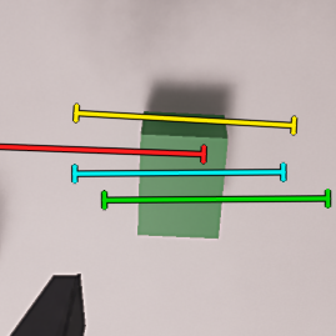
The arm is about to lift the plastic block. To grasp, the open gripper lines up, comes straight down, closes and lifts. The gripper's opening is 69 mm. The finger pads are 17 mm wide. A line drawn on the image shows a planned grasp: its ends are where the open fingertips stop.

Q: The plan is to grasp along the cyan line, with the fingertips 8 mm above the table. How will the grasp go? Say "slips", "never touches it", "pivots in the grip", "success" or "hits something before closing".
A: success
